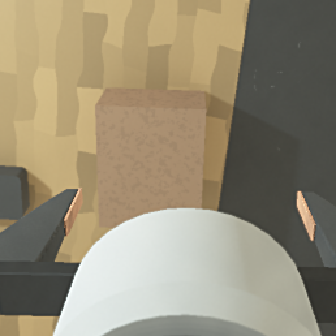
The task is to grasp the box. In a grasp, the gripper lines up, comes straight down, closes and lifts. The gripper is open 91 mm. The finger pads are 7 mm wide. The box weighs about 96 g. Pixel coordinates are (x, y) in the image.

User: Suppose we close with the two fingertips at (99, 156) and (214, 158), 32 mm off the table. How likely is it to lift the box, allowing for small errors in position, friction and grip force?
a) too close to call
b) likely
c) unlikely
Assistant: a
